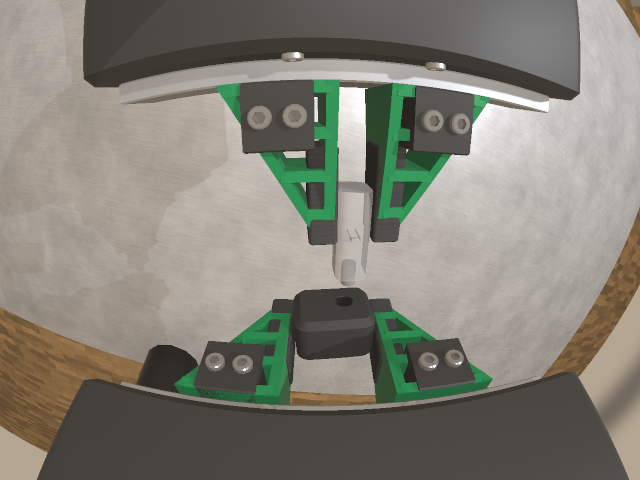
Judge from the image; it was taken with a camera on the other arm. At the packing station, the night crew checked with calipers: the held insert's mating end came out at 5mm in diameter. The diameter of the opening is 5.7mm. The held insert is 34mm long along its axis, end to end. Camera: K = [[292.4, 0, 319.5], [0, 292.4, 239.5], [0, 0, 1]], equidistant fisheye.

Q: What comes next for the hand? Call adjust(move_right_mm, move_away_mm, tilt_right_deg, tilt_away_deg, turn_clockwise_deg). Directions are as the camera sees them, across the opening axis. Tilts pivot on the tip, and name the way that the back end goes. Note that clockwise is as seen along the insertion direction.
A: adjust(-0.9, -4.5, -1, -2, 0)

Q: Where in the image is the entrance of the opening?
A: (344, 301)

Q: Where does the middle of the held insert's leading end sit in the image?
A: (347, 282)

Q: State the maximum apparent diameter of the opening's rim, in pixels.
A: 17

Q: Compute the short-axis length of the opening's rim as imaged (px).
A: 10

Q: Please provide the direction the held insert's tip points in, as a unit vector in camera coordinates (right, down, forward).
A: [-0.01, 0.91, 0.41]

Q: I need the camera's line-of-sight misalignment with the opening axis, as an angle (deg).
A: 52

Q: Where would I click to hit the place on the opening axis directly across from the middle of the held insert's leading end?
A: (344, 290)

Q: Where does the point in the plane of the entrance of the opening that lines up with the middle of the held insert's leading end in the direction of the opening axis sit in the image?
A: (347, 293)
